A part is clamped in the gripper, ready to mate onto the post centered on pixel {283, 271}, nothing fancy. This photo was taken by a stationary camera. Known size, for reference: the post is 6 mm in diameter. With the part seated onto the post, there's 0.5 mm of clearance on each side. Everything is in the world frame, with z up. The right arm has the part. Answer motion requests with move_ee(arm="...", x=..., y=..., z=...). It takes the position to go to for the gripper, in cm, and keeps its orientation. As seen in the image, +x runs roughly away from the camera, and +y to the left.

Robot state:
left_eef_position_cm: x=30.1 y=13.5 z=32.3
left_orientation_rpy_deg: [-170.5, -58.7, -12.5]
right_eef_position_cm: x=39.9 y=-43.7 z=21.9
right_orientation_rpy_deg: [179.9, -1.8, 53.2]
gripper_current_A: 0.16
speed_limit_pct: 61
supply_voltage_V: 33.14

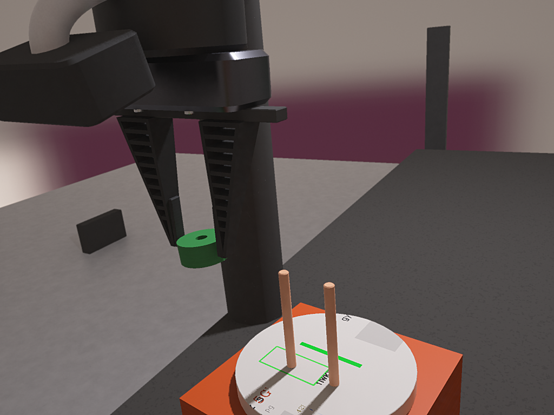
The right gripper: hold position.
move_ee(arm="right", x=39.9, y=-43.7, z=21.9)
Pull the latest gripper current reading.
0.16 A
